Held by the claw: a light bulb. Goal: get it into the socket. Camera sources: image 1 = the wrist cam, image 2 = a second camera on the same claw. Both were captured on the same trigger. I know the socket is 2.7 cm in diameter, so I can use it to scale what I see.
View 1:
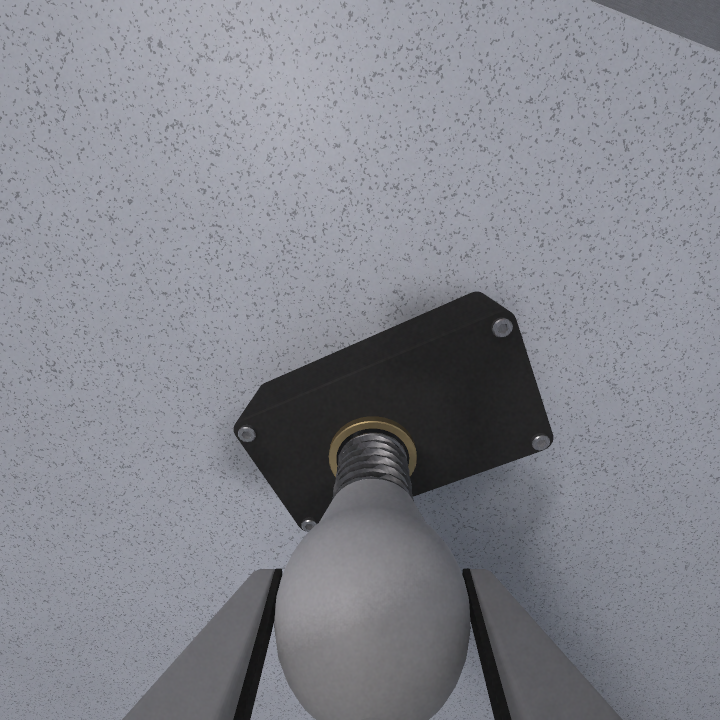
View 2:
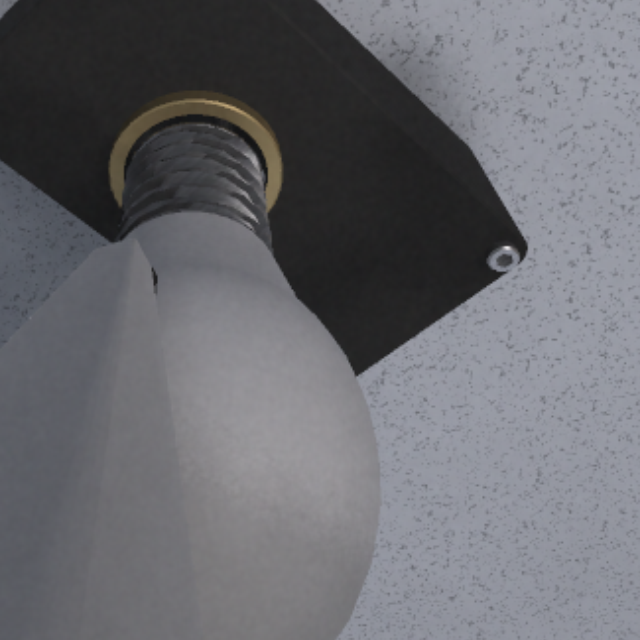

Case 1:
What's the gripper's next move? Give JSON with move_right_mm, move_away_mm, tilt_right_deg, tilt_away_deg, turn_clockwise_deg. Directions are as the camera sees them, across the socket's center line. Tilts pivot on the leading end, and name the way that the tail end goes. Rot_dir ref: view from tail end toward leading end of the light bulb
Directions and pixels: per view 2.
{"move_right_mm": 0.1, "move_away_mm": 0.0, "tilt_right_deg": 0, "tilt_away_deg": 0, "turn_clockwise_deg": 0}
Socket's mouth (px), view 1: (372, 459)
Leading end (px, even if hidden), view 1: (372, 460)
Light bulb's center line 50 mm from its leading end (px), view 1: (372, 588)
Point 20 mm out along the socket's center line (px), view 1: (372, 498)
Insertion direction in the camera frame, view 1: [0.00, -0.37, 0.93]
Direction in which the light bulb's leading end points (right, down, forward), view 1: [0.00, -0.37, 0.93]
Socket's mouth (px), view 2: (195, 176)
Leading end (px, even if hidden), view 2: (195, 177)
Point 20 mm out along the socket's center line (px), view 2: (193, 252)
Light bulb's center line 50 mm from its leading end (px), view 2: (188, 427)
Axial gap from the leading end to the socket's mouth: 0.2 mm
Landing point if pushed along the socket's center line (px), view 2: (195, 176)
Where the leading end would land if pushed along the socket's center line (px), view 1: (372, 460)
